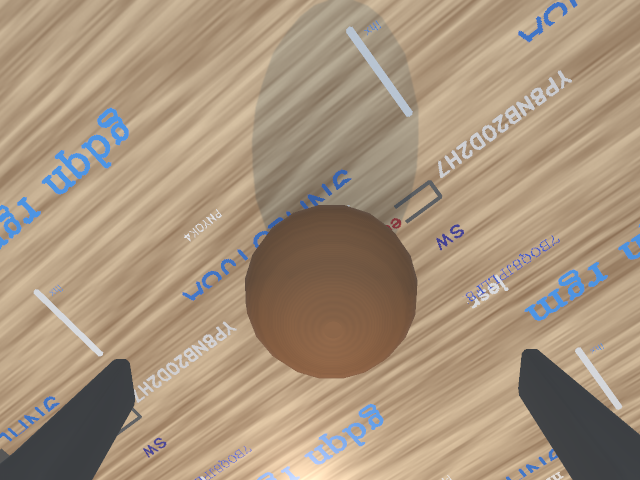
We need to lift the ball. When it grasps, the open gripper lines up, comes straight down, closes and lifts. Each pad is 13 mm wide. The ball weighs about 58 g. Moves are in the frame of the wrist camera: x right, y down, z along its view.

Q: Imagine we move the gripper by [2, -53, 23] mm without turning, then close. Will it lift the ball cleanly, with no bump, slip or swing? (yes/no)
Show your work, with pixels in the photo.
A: Open fingertips: [167, 176] and [493, 168]
Their height above the table: 40 mm
Way in: clear.
Between the pads: nothing. They close 9 mm to the side of it.
Answer: no
